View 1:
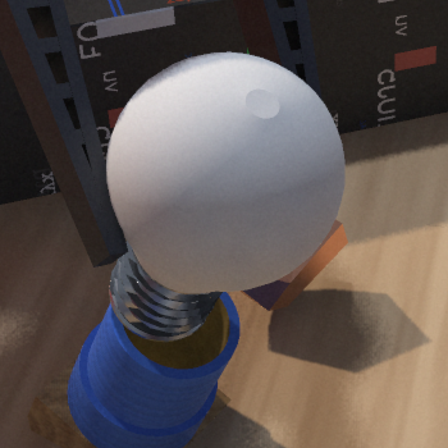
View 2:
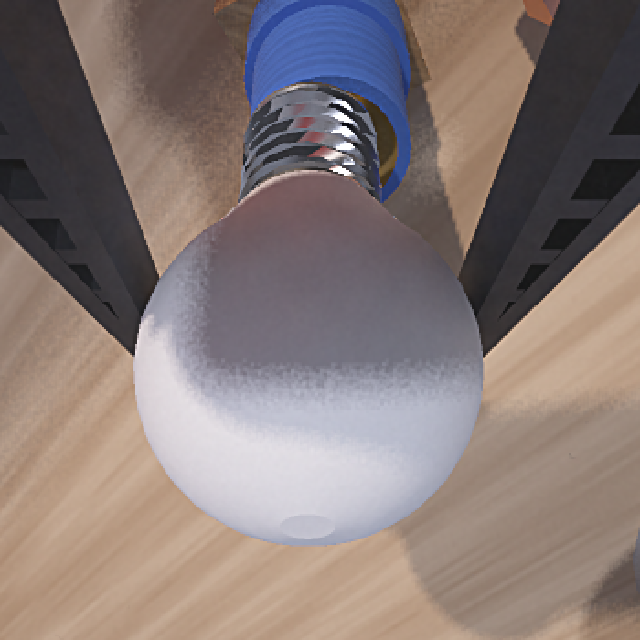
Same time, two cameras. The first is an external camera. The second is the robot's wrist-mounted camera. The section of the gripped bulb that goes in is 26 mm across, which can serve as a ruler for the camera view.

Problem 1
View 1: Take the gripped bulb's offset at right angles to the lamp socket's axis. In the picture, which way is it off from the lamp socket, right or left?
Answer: left
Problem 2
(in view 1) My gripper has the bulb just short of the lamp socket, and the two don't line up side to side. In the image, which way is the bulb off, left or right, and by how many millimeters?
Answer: Left, 6 mm
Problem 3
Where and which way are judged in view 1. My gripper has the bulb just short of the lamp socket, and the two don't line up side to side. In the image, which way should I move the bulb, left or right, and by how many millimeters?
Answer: Right, 6 mm
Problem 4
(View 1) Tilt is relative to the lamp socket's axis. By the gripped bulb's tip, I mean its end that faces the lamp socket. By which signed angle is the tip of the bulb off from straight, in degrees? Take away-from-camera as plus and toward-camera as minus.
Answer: +1.9°
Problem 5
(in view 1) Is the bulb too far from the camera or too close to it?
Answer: Too far from the camera, by 1 mm.
